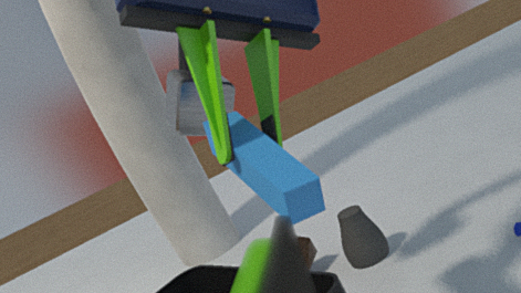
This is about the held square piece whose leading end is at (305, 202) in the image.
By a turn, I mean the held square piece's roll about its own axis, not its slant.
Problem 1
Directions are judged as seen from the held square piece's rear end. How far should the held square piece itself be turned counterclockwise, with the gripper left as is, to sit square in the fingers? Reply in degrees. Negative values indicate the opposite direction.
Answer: 22
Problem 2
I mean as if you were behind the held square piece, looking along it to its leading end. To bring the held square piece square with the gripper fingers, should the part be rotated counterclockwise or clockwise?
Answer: Counterclockwise
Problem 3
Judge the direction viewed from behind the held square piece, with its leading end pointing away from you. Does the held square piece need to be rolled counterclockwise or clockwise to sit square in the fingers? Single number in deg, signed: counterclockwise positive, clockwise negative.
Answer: 22
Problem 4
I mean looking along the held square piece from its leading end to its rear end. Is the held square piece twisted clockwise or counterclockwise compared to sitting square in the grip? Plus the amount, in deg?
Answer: 22° counterclockwise
